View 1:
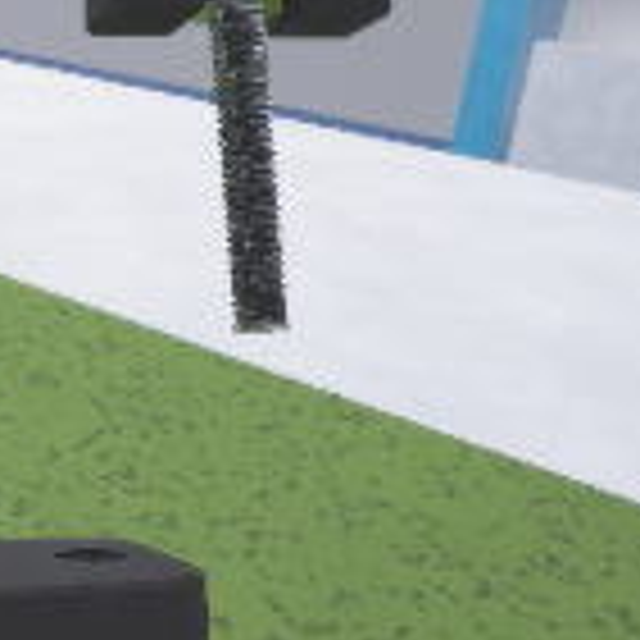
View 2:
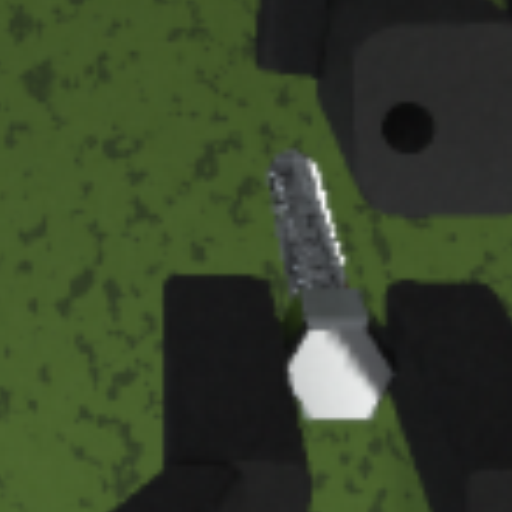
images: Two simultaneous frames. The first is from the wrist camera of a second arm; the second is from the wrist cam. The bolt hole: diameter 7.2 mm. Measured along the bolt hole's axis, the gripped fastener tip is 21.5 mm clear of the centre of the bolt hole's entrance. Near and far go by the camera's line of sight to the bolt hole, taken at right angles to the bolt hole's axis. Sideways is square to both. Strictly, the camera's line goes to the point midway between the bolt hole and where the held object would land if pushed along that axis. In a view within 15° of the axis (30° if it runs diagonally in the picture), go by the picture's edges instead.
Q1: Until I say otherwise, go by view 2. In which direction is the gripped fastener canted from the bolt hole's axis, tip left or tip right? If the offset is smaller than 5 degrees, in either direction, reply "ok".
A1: ok
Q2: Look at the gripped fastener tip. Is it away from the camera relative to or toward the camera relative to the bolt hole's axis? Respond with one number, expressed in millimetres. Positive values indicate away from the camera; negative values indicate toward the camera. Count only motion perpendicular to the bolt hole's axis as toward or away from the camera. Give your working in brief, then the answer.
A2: View 2: tip at [291, 173], bolt hole at [408, 128]
View 1: tip at [261, 330], bolt hole at [90, 554]
Let g be the gap along the axis, d the offset away from view 2's camera, and s the offset to the right in view 2
s ≈ -16.0 mm
In view 2 it looks -2.5 mm out along the axis: 0.36 g + 0.92 d + 0.11 s = -2.5
In view 1 it looks 21.8 mm out along the axis: 0.99 g + 0.12 d - 0.11 s = 21.8
Solving: g = 21.4 mm, d = -9.2 mm
So: -9.2
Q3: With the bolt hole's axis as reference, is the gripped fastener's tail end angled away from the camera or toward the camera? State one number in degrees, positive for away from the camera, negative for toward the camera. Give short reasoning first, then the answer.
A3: If it were straight, the gripped fastener would be seen about 21° from end-on
It's seen about 25° from end-on
Its tail end leans 25 - 21 = 4° away from the camera, so its tip points toward the camera
So: 4
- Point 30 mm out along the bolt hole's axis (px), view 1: [78, 249]
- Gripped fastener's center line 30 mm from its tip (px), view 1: [238, 47]
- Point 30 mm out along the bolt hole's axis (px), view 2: [465, 217]
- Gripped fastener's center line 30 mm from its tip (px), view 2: [324, 312]
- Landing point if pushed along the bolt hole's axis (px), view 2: [273, 115]
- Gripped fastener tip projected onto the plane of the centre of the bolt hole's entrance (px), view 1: [274, 550]
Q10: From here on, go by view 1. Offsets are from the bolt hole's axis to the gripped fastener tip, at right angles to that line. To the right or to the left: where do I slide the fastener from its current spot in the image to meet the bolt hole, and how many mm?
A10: To the left, 17.6 mm
